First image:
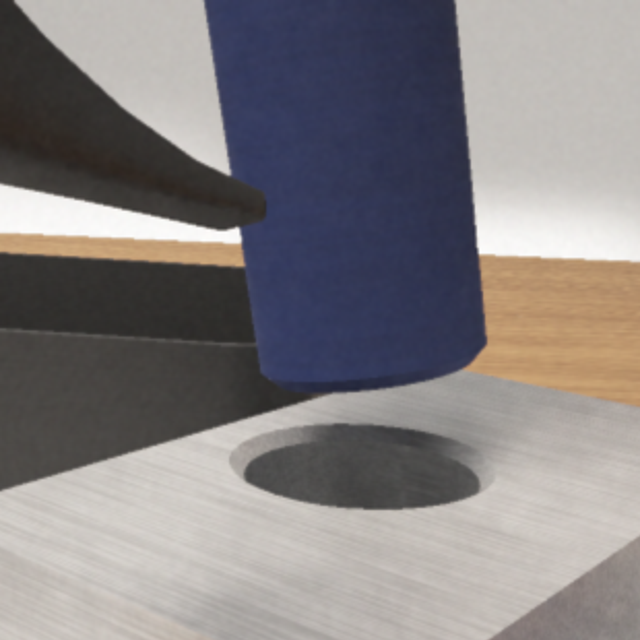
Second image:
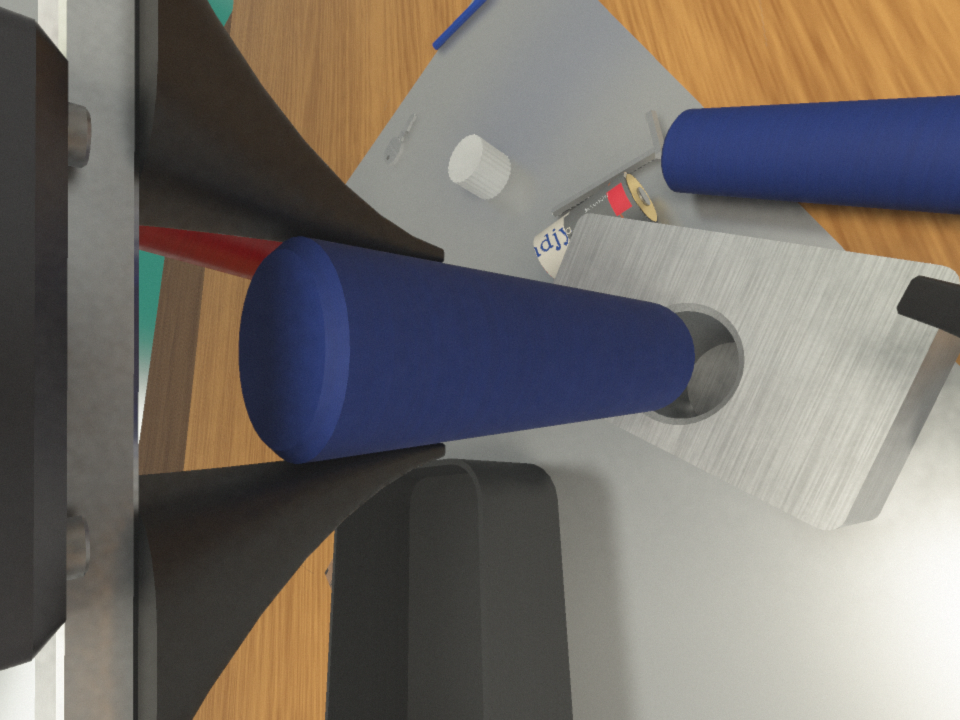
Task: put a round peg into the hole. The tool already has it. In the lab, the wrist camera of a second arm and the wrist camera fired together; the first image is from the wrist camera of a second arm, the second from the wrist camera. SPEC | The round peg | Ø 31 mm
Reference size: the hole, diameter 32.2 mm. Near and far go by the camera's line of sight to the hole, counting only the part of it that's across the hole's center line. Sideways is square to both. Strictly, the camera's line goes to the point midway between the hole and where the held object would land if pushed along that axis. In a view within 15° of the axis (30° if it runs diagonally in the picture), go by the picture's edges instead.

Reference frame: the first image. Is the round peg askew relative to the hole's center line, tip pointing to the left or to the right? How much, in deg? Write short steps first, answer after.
Tip at (375, 369)
30 mm back along its center line: (346, 141)
If it were straight, that would be at (387, 139)
The difference has a component of 40.9 px to the left
At about 7.81 px/mm, that's 40.9 / 7.81 = 5.2 mm
Its tail end leans asin(5.2 / 30) = 10° that way, so its tip points to the right
Answer: 10° right
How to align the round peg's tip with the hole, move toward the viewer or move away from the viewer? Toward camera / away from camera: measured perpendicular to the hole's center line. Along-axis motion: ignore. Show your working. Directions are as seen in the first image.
The first image: tip at (375, 369), hole at (362, 461)
The second image: tip at (642, 356), hole at (677, 362)
Let g be the gap along the axis, d the offset away from the first image's camera, and s the offset to the right in the first image
s ≈ 1.0 mm
In the first image it looks 12.7 mm out along the axis: 0.95 g + 0.32 d = 12.7
In the second image it looks 2.3 mm across the axis (down is positive): 0.62 d - 0.79 s = 2.3
Solving: g = 11.7 mm, d = 5.0 mm
Answer: toward
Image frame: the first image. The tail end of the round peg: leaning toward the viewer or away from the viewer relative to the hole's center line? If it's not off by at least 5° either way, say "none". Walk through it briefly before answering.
If it were straight, the round peg would be seen about 76° from end-on
It's seen about 79° from end-on
Its tail end leans 79 - 76 = 3° away from the viewer, so its tip points toward the viewer
Answer: none
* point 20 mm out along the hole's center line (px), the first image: (370, 316)
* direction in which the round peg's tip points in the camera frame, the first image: [0.13, 0.95, 0.29]
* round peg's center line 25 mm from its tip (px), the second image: (594, 355)
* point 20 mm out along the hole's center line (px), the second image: (645, 349)
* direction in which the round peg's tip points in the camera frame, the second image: [0.70, 0.00, 0.71]
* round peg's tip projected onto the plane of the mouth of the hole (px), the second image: (661, 364)
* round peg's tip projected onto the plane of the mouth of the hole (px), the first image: (370, 451)
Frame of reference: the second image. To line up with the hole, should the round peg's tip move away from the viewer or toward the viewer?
toward
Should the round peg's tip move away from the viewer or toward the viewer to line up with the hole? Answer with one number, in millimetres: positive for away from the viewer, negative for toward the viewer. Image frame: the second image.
-4.5
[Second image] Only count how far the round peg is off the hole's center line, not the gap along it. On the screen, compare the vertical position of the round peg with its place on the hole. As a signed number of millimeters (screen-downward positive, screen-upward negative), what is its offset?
+2.2 mm
